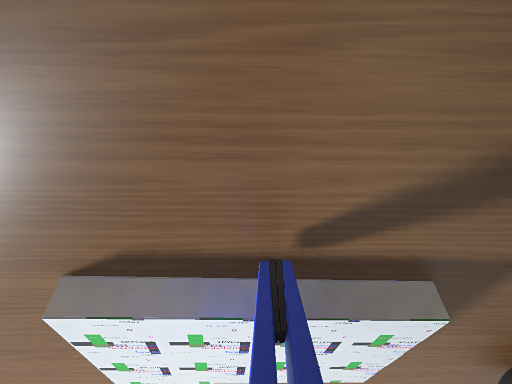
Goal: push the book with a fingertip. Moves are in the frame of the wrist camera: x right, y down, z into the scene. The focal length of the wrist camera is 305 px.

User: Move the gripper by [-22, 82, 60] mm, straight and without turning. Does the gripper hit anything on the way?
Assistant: Yes.

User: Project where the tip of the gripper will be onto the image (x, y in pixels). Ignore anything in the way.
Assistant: [233, 374]

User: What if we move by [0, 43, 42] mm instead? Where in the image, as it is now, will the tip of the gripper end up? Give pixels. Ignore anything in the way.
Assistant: [270, 324]
